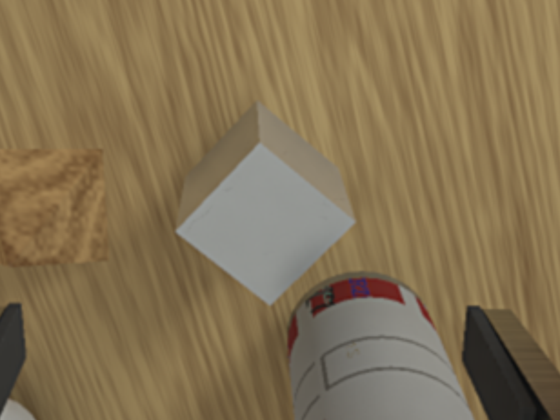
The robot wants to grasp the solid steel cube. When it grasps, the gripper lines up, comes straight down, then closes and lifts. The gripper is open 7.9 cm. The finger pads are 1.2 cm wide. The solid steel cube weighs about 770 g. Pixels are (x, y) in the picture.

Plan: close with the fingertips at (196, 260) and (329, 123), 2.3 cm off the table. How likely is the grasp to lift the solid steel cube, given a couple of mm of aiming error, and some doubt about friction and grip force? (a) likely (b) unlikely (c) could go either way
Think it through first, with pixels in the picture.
Way in: clear.
The fingers overlap it by 2.3 cm from their tips.
Width at the pads: 4.5 cm
Once gripped, the pads press on it head-on.
Weight: about 770 g
Center of mass: (263, 197), 0.2 cm horizontally from the middle of where it's gripped
The pads can hold that.
Answer: a
